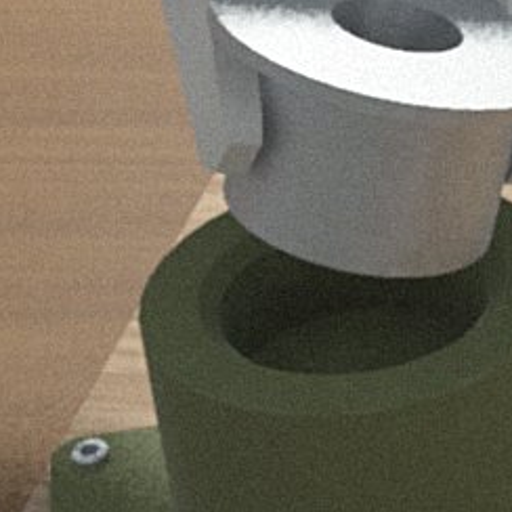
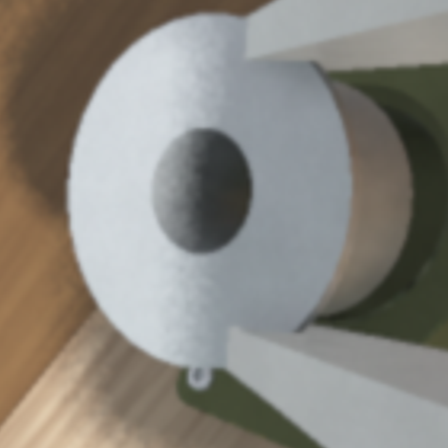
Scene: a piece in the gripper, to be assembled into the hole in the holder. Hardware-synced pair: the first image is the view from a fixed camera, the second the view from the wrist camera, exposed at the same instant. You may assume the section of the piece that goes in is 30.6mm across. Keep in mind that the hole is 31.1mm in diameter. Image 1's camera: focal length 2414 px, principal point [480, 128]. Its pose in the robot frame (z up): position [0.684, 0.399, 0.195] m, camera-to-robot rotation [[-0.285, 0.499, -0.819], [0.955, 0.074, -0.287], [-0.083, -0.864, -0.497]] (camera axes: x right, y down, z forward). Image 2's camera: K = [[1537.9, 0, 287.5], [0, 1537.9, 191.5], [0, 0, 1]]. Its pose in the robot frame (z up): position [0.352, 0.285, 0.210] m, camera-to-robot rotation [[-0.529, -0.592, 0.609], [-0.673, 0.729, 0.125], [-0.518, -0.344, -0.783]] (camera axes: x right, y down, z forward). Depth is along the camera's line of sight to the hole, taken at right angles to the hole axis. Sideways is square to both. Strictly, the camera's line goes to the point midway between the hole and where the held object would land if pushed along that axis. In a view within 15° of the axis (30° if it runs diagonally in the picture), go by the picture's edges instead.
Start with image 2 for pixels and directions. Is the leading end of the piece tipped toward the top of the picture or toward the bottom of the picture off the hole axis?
Up
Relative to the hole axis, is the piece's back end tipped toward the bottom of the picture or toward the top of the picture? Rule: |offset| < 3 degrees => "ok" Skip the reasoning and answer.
Down
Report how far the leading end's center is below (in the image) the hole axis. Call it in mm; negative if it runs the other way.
1.3
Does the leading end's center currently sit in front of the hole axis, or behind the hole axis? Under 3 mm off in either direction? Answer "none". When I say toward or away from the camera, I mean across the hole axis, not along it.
none
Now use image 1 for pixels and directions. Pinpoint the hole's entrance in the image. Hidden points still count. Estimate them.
[351, 283]
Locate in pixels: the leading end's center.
[357, 209]
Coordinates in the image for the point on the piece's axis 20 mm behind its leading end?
[392, 48]
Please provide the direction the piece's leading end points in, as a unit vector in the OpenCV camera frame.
[-0.21, 0.90, 0.39]
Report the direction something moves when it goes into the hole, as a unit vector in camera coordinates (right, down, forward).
[0.08, 0.86, 0.50]
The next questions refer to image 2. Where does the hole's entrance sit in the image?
[337, 204]
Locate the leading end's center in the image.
[308, 197]
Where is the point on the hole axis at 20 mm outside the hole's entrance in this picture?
[258, 150]
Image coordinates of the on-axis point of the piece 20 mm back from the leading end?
[215, 191]
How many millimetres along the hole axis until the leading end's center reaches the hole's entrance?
8.7 mm
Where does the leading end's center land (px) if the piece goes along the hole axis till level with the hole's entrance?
[341, 219]
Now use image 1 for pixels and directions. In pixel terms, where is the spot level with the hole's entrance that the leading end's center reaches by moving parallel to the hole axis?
[365, 274]
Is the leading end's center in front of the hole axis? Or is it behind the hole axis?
Behind
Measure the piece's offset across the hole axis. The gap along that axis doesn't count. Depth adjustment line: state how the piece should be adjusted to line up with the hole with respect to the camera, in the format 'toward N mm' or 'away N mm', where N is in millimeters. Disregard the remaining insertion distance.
toward 1.6 mm
